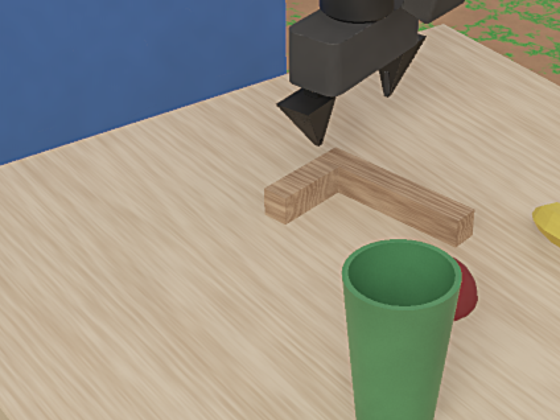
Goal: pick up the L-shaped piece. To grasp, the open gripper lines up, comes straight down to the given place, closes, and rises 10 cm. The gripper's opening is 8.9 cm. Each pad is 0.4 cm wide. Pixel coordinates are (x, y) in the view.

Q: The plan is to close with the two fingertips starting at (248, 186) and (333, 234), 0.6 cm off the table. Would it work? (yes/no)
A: yes
